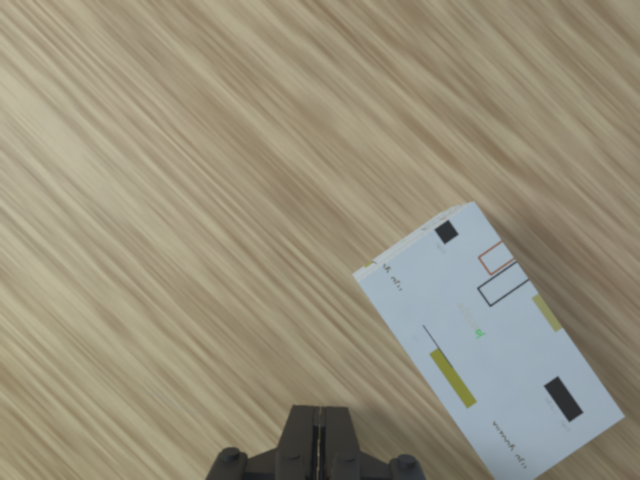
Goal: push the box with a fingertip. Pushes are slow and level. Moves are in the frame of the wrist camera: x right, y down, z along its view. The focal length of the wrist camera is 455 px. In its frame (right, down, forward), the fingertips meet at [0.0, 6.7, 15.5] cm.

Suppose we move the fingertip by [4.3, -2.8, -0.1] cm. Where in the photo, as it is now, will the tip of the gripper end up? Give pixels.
[447, 355]

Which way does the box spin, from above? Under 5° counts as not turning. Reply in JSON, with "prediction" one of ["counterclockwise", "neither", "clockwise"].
{"prediction": "neither"}

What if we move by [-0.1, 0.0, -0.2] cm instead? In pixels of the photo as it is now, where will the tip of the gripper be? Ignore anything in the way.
[315, 439]

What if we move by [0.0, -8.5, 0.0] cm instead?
[319, 188]

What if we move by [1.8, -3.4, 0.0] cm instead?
[371, 338]
